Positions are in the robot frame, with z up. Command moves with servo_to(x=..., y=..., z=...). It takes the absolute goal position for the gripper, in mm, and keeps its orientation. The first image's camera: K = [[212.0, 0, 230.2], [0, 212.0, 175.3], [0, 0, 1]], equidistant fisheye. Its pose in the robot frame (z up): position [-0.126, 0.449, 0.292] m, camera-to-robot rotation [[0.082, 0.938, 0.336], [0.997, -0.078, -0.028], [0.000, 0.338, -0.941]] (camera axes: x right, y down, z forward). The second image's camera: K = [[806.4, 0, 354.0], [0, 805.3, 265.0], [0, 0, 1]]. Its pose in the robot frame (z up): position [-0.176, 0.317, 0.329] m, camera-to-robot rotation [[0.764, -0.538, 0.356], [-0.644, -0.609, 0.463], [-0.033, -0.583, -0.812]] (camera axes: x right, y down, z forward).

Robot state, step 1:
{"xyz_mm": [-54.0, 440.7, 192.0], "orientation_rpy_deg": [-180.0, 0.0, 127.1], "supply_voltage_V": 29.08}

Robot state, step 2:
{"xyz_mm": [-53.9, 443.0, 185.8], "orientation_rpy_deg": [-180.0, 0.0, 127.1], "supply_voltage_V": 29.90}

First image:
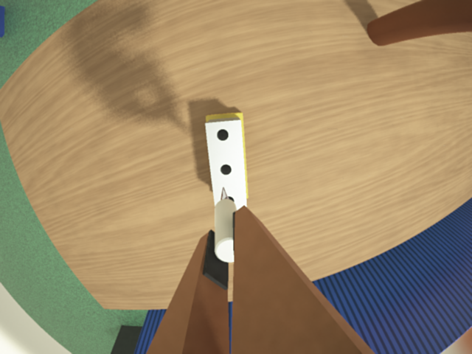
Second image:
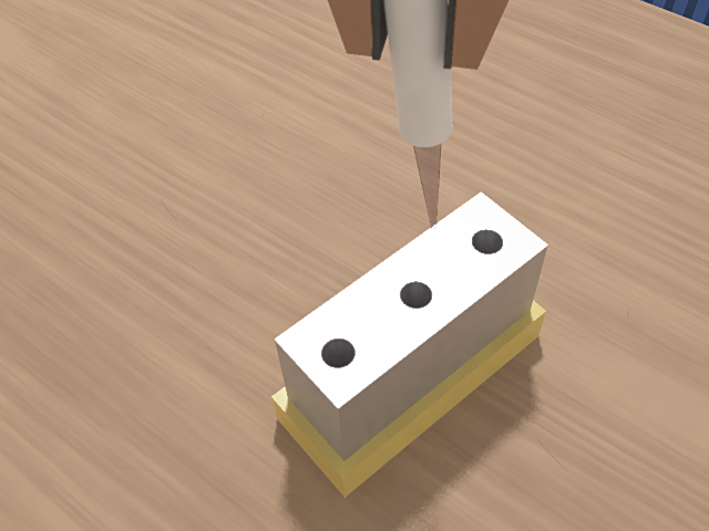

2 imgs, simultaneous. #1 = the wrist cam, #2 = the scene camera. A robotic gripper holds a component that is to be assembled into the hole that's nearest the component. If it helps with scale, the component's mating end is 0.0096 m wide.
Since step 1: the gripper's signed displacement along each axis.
[0.1, 2.3, -6.2]
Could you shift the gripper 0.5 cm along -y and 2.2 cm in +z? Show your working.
Now at [-53.9, 443.0, 185.8]
Move by [0.0, -5.0, 22.0]
x: -53.9 + 0.0 = -53.9
y: 443.0 - 5.0 = 438.0
z: 185.8 + 22.0 = 207.8
=> servo_to(x=-53.9, y=438.0, z=207.8)
